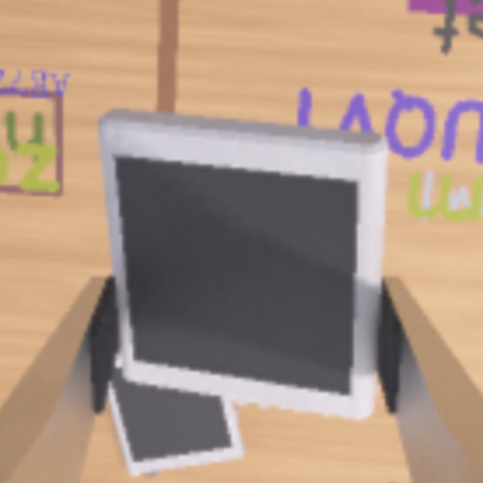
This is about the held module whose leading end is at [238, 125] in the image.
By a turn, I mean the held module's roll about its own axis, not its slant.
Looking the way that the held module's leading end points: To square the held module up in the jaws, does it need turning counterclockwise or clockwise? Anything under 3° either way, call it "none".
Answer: clockwise
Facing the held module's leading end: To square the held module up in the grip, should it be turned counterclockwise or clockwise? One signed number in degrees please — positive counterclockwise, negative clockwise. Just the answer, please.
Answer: 17
